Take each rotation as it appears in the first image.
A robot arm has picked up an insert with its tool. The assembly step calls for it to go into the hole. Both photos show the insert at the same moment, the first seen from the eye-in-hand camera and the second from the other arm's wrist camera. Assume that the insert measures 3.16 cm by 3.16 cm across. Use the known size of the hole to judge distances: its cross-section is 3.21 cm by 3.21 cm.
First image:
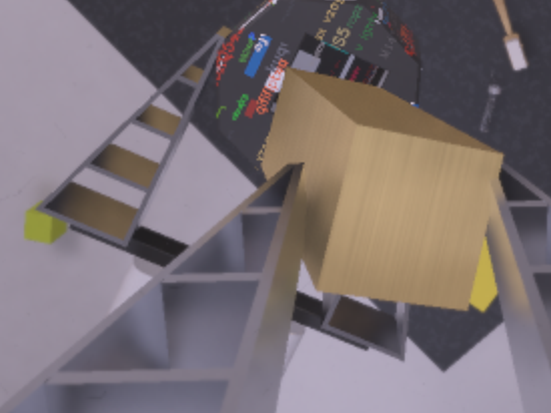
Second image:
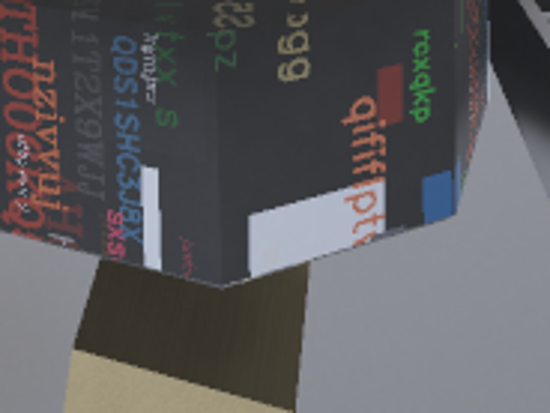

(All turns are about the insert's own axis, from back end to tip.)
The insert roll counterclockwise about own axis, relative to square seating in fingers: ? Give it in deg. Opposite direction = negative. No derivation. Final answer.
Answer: -16
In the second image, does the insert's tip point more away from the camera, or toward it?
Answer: Toward
